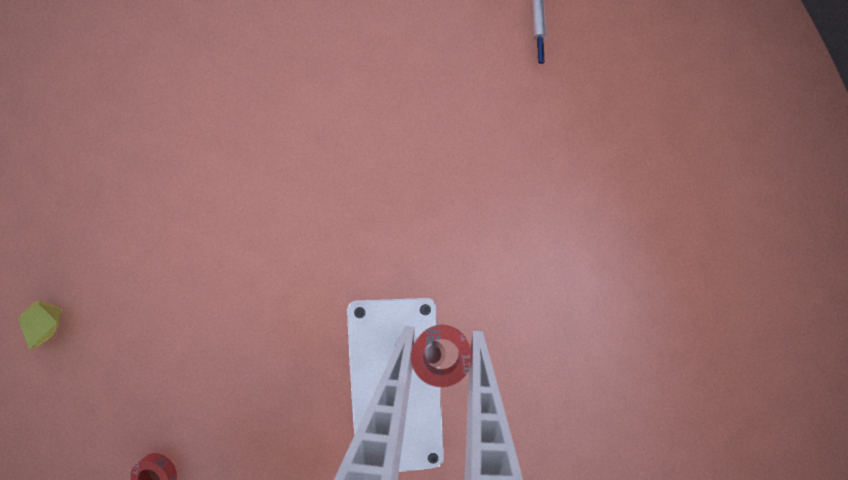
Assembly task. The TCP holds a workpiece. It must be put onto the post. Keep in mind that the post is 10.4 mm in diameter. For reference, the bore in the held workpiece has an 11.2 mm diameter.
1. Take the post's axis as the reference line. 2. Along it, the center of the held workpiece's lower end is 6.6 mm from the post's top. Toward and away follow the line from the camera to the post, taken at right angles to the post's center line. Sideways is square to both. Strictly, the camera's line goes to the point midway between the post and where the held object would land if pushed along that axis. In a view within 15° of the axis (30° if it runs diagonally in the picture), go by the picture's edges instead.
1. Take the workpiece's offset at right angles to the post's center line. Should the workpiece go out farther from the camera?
No
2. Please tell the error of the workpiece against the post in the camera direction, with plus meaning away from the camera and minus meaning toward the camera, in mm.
+1.0 mm
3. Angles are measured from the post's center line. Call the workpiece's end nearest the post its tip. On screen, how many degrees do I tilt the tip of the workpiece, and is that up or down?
6°, down
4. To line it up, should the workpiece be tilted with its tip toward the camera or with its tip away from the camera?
Tilt it 14° with its tip toward the camera.
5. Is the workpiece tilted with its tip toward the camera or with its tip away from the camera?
It's tilted 14° with its tip away from the camera.
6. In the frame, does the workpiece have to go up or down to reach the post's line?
It has to go down in the frame.
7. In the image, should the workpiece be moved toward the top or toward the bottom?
Bottom
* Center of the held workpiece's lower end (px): (441, 352)
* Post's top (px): (432, 354)
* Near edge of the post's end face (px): (424, 352)
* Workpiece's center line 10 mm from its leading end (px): (441, 355)
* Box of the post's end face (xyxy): [423, 345, 441, 363]
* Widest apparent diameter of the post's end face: 18 px
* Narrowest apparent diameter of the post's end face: 18 px
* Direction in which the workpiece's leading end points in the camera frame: [0.05, 0.13, 0.99]
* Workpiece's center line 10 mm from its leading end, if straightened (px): (450, 354)
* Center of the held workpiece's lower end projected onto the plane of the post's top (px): (436, 351)
